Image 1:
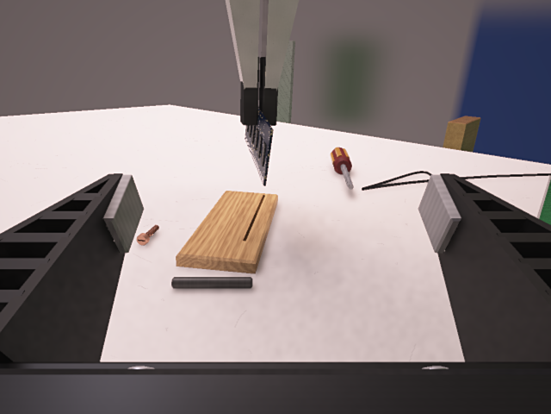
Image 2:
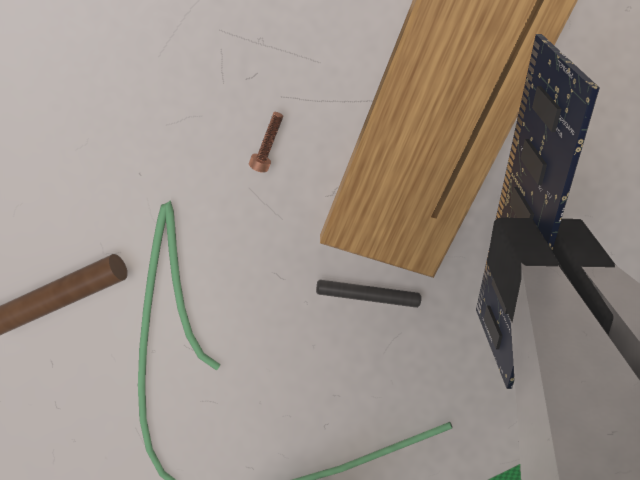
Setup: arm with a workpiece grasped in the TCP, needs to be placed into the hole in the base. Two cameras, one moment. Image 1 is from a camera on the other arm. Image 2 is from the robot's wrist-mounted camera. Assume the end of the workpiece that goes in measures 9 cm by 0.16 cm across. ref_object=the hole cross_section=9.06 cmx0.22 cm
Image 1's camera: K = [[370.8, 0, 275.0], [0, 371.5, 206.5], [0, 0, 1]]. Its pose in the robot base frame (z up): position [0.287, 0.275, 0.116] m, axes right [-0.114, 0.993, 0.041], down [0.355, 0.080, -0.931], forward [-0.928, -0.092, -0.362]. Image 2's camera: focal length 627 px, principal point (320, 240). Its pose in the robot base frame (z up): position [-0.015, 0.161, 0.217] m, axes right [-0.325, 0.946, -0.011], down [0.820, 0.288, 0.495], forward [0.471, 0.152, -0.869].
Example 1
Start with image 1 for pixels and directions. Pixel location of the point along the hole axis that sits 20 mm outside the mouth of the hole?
(256, 189)
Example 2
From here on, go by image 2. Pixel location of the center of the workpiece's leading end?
(503, 191)
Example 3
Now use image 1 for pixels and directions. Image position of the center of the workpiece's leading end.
(253, 159)
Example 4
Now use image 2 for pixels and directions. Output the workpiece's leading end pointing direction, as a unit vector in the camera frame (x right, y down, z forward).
[-0.06, -0.59, 0.81]
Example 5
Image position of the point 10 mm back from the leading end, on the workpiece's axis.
(514, 211)
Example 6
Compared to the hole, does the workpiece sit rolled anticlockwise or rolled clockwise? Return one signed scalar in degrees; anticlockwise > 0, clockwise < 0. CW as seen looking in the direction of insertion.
18
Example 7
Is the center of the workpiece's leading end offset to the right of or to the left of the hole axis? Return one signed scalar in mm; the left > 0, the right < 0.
4.3
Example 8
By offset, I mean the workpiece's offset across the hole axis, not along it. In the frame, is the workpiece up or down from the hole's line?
It's down from the line in the frame.
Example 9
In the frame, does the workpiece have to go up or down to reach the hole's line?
It has to go up in the frame.
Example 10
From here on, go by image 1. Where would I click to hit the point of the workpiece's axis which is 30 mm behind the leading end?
(258, 115)
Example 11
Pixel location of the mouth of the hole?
(255, 214)
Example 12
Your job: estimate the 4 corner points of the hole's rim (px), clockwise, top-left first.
(262, 195), (265, 195), (246, 239), (243, 239)
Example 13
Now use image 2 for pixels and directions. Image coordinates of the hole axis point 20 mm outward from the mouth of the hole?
(502, 126)
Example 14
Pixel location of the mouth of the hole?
(488, 106)
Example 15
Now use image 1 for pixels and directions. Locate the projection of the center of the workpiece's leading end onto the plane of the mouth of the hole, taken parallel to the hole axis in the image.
(252, 220)
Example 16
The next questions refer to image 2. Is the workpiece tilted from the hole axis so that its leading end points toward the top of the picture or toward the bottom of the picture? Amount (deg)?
up, 6°
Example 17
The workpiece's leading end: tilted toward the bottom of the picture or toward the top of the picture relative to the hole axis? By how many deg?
up, 6°
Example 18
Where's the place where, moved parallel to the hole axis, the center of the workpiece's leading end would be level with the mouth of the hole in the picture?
(471, 135)
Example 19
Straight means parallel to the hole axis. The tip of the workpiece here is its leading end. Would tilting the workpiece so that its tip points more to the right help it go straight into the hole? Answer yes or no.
yes
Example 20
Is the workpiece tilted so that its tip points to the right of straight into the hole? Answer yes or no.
no
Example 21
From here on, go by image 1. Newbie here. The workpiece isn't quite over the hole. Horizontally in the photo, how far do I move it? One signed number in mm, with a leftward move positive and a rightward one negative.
-2.4 mm
